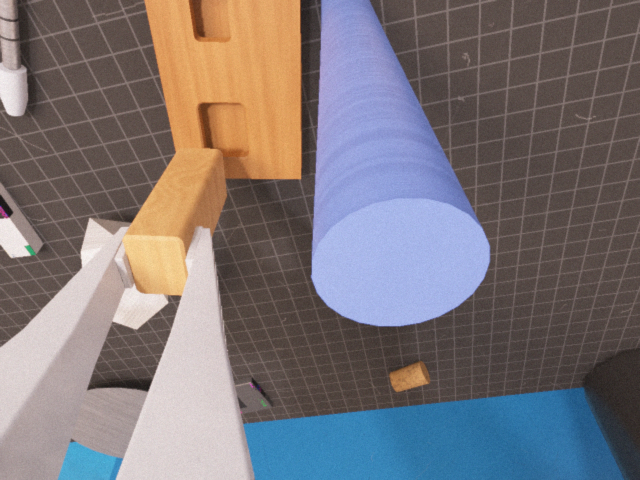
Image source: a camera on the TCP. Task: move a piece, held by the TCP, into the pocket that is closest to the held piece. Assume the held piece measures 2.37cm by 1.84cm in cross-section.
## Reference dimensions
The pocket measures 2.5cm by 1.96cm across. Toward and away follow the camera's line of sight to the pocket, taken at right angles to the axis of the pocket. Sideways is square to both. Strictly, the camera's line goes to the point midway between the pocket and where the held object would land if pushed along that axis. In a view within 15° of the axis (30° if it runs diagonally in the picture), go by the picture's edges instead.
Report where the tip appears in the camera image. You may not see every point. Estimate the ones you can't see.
(203, 173)

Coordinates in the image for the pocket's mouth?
(224, 132)

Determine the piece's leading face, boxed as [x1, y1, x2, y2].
[179, 148, 225, 196]

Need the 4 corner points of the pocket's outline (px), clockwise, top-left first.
(196, 103), (244, 104), (249, 158), (205, 157)

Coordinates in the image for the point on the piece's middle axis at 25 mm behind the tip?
(188, 205)

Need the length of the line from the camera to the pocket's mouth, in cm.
20.3 cm

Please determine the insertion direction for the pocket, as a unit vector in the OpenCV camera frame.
[0.00, -0.65, 0.76]

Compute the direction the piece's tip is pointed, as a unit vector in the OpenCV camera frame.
[0.04, -0.60, 0.80]

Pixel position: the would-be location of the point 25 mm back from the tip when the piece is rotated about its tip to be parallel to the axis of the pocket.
(191, 209)

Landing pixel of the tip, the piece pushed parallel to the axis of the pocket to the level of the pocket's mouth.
(209, 155)

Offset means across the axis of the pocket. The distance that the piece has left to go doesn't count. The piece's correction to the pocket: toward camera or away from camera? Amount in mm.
Toward camera, 13.8 mm.

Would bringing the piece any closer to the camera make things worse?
No

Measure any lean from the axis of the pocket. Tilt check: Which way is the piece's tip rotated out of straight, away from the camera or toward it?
The tip is rotated 2.9° away from the camera.

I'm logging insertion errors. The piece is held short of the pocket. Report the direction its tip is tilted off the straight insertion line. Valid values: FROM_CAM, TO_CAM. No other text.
FROM_CAM

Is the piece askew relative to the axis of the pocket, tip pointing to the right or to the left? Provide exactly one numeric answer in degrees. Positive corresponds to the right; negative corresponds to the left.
3.5

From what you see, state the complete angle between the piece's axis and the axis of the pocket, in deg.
4.5
